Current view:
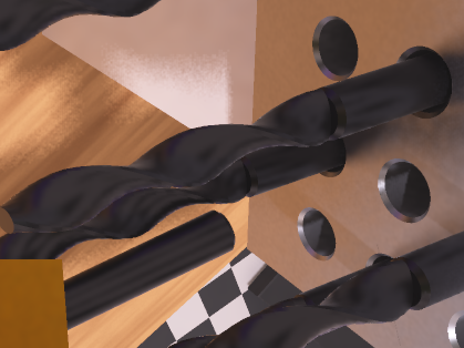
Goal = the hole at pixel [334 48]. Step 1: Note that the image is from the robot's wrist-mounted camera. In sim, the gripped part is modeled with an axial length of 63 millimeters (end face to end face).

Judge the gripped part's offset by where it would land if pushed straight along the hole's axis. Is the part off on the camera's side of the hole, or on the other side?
the other side
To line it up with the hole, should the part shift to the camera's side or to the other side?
the camera's side
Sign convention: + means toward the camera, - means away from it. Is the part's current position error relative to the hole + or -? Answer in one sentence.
The error is -.
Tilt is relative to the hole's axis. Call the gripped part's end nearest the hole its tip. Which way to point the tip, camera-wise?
Away from the camera.
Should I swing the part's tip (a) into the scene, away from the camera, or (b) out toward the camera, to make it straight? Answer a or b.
a
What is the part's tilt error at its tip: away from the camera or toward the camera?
The tip is off by 8° toward the camera.
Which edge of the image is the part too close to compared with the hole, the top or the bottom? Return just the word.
bottom
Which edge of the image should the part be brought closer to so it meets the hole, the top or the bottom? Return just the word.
top
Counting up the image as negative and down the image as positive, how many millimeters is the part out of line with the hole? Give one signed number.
+16.2 mm
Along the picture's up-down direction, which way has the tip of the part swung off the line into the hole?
Upward
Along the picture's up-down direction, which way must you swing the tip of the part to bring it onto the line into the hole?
Downward
